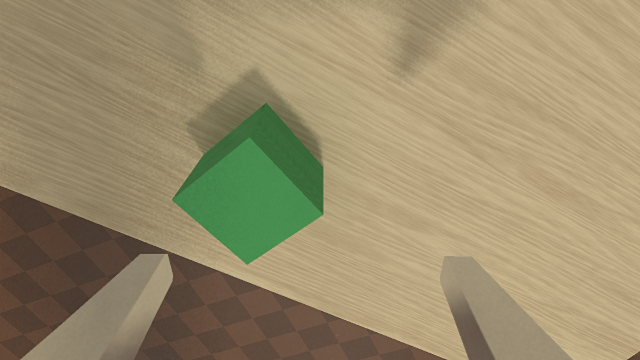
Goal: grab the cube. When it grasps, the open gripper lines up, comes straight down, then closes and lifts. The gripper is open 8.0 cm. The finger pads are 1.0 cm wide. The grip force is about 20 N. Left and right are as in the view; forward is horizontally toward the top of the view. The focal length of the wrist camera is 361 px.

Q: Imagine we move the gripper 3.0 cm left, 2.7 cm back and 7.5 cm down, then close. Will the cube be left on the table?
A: Yes

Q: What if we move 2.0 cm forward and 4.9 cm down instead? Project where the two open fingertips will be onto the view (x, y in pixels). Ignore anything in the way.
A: (207, 138) and (414, 139)

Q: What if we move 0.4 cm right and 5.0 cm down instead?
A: (224, 183) and (417, 184)

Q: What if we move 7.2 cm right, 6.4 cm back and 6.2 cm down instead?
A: (372, 277) and (524, 278)

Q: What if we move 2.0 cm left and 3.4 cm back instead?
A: (131, 340) and (366, 342)
